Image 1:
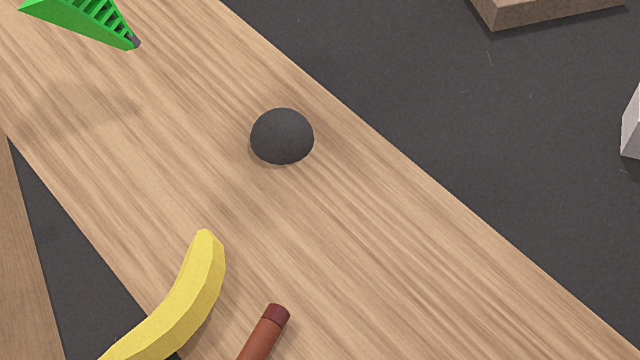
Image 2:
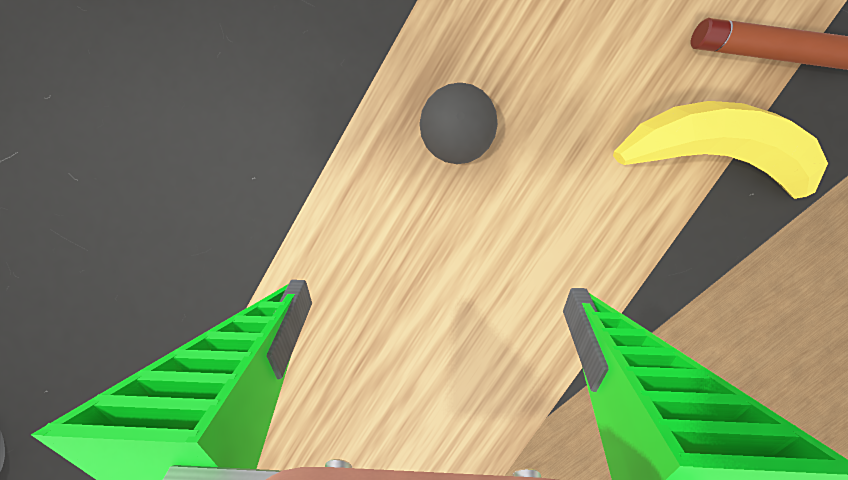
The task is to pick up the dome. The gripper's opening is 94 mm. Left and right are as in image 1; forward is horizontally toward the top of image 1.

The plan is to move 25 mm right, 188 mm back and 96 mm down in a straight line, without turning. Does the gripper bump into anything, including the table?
Yes
